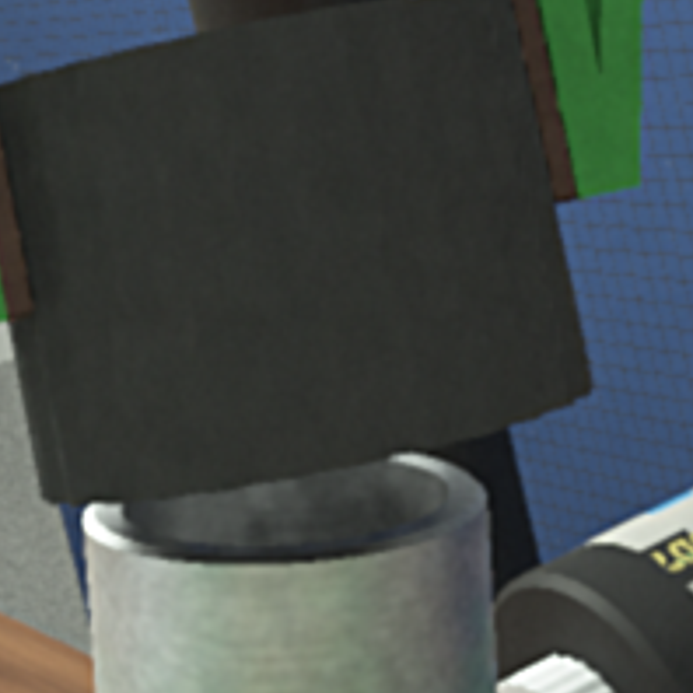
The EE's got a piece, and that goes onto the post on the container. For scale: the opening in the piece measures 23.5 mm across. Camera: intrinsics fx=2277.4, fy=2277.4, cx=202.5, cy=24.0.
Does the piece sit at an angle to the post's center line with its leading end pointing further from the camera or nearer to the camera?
Nearer

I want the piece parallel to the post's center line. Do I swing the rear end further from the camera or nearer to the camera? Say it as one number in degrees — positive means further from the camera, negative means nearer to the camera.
-8

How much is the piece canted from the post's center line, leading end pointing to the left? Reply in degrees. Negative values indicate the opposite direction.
-8

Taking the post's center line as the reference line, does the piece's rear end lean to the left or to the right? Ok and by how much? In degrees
Left, 8°

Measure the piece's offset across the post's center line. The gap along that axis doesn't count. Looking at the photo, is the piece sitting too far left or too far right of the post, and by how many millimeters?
Too far right, 2 mm

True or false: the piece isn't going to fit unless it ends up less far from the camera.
False

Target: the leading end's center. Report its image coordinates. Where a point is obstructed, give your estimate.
[317, 440]

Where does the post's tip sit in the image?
[284, 496]

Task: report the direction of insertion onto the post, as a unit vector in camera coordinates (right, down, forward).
[0.06, 1.00, 0.06]

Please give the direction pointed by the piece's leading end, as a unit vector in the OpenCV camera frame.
[0.20, 0.98, -0.08]

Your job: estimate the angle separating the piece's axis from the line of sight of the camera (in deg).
84°

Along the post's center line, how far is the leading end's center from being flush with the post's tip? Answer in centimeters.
0.5 cm

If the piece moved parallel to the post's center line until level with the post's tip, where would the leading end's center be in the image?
[322, 527]
